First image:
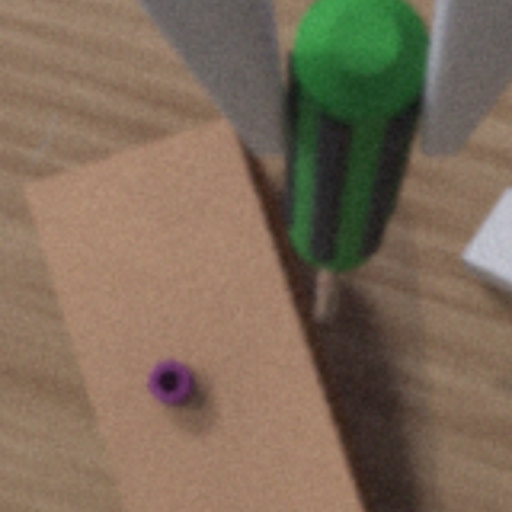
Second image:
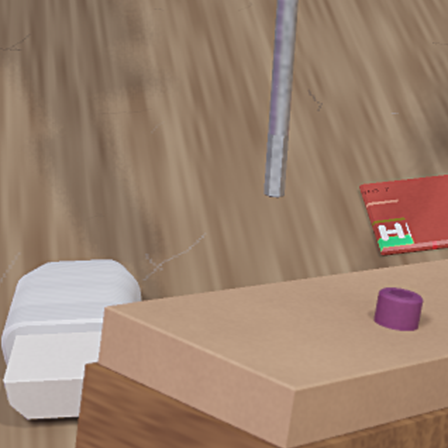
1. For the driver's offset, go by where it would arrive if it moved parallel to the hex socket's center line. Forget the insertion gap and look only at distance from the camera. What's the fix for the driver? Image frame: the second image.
Move it toward the camera.

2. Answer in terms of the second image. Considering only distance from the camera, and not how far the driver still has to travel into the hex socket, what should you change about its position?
Move it closer to the camera

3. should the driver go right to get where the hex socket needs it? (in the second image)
yes

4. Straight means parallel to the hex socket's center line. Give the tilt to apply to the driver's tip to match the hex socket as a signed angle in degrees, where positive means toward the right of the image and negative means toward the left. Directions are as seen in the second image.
-5°

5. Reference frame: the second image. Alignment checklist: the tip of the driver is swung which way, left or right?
right

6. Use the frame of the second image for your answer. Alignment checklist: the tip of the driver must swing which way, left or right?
left

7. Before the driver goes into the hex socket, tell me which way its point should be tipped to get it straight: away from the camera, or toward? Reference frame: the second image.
Away
